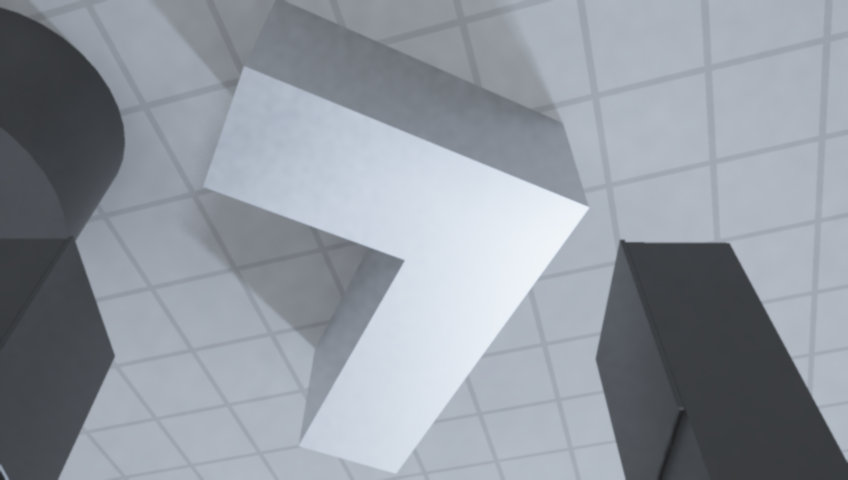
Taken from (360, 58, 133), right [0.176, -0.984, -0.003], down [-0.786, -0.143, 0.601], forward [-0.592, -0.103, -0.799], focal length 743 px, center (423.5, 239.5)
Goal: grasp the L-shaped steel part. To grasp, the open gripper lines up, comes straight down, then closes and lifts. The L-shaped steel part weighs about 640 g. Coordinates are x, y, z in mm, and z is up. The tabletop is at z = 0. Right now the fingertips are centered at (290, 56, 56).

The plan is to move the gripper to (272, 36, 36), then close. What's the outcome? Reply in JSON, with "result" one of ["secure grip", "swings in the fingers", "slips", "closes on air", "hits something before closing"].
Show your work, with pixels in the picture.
Open fingertips: (260, 317) and (661, 320)
Their height above the table: 36 mm
Way in: clear.
Between the pads: nothing. They close 6 mm short of it.
Answer: {"result": "closes on air"}

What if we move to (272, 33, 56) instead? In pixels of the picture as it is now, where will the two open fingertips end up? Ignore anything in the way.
(258, 406) and (710, 408)

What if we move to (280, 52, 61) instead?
(114, 385) and (616, 388)

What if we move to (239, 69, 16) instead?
(118, 343) and (439, 345)

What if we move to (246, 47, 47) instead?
(181, 452) and (565, 454)
